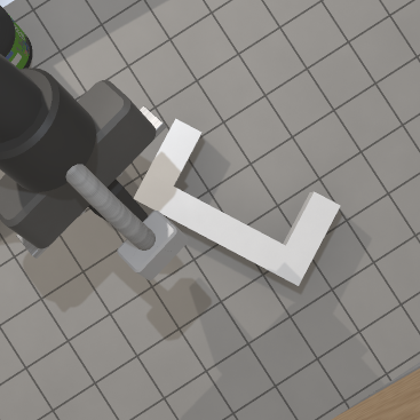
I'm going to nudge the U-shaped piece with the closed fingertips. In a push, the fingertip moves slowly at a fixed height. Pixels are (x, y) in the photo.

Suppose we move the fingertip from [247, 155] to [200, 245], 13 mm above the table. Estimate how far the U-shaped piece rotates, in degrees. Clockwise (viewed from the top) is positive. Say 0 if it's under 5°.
-17
